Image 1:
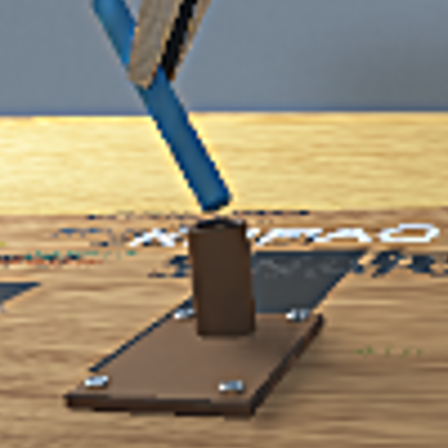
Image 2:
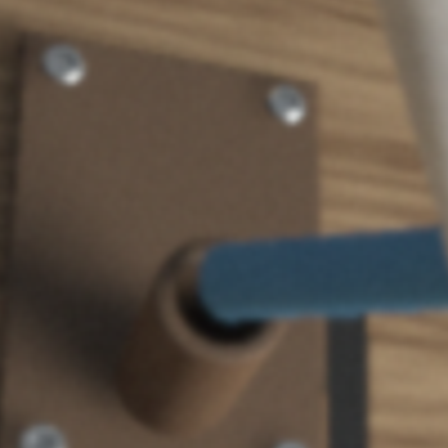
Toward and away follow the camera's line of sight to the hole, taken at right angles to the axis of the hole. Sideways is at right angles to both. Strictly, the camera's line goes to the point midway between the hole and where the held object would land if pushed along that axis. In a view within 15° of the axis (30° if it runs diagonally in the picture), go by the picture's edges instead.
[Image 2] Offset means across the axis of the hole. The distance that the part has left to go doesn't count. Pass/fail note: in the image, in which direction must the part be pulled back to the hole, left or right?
Right
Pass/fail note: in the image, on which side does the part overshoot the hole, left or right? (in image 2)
Left
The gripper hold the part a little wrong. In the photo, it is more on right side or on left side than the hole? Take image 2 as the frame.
Left side
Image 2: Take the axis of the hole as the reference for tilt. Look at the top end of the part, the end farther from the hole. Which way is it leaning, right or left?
Right
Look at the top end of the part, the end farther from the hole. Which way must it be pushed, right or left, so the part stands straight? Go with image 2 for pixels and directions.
Left
